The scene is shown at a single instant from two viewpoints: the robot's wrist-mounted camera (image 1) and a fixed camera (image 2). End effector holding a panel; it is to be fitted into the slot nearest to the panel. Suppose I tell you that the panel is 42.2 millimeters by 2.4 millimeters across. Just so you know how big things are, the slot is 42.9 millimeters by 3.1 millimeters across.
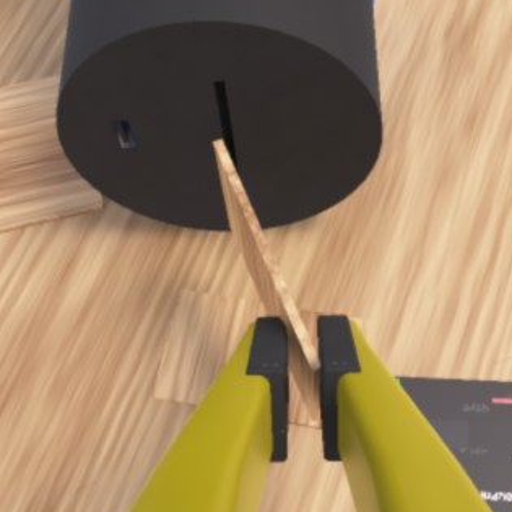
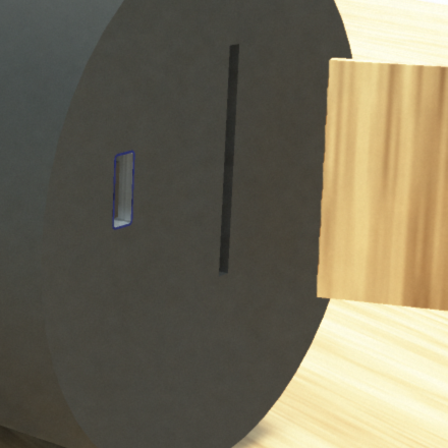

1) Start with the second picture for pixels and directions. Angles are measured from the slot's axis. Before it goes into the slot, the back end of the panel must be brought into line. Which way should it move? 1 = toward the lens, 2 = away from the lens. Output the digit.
1

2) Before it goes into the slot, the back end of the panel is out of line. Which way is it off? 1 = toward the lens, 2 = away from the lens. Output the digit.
2

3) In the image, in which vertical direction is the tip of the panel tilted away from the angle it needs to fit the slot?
Down

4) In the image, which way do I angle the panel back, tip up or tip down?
Tip up
